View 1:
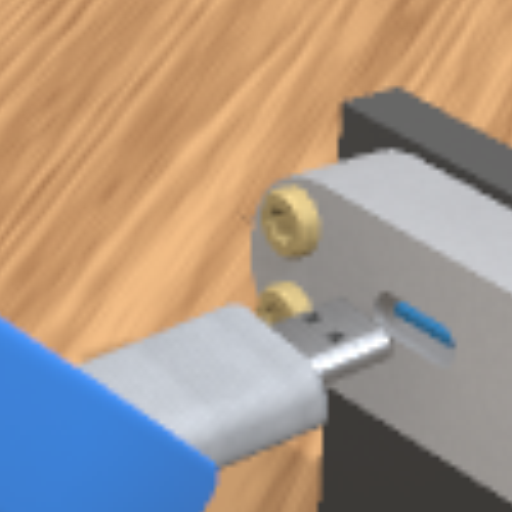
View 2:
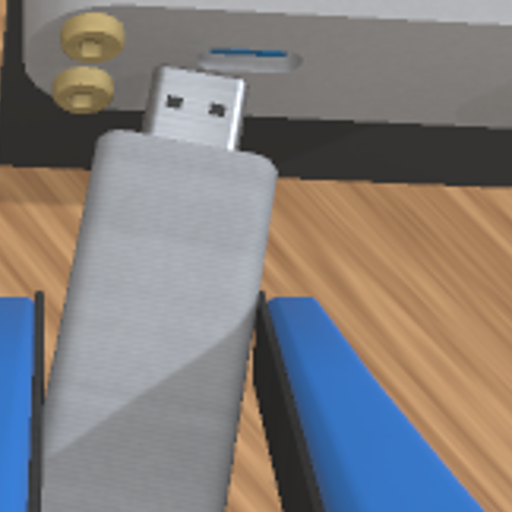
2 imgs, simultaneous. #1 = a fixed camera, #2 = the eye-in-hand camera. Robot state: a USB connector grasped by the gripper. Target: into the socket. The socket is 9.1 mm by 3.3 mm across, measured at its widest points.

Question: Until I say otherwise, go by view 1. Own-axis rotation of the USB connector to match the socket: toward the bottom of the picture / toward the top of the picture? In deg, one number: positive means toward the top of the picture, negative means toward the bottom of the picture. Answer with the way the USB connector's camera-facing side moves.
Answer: -5
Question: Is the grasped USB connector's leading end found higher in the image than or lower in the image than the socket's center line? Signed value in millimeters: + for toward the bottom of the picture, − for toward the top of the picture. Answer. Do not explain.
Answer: -1.3
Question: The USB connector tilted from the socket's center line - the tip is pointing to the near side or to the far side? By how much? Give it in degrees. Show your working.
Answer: If it were straight, the USB connector would be seen about 55° from end-on
It's seen about 70° from end-on
Its tail end leans 70 - 55 = 15° to the far side, so its tip points to the near side
Answer: near side, 15°
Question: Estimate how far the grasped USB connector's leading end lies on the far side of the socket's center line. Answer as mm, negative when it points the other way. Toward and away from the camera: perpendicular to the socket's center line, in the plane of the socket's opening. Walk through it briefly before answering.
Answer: View 1: tip at [367, 326], socket at [414, 329]
View 2: tip at [201, 75], socket at [249, 60]
Let g be the gap along the axis, d the offset away from view 1's camera, and s the offset downward in view 1
s ≈ -1.3 mm
In view 1 it looks 3.2 mm out along the axis: 0.81 g + 0.59 d = 3.2
In view 2 it looks -4.2 mm across the axis (right is positive): -0.94 d + 0.34 s = -4.2
Solving: g = 1.0 mm, d = 4.0 mm
Answer: 4.0
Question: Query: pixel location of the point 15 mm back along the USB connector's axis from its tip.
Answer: [182, 402]
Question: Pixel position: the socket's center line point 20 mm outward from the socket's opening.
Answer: [188, 401]
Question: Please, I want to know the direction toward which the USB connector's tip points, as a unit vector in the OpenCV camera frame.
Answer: [0.87, -0.36, 0.33]
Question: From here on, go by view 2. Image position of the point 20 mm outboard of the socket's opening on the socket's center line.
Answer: [267, 272]
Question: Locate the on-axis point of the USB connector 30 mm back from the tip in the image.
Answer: [139, 425]
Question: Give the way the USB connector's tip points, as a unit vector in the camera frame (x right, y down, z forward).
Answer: [0.20, -0.91, 0.37]
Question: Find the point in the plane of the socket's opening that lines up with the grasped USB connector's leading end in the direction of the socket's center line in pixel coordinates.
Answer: [200, 66]
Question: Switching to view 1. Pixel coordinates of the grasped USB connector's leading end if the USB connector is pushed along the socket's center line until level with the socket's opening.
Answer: [378, 322]
